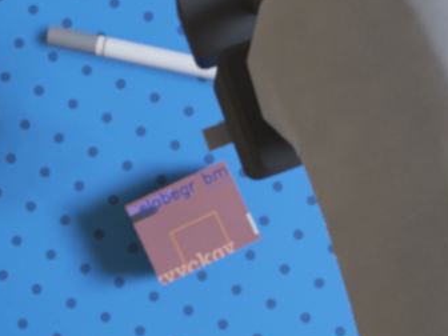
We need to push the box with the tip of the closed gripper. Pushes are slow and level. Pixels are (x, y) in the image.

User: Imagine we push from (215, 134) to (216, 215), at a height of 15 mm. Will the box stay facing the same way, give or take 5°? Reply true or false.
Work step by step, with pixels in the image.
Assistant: In the image, it goes mostly down.
The center of mass is at (193, 221).
The push's line passes right of the center of mass.
Pushing down, right of the center of mass, turns it clockwise.
Answer: false
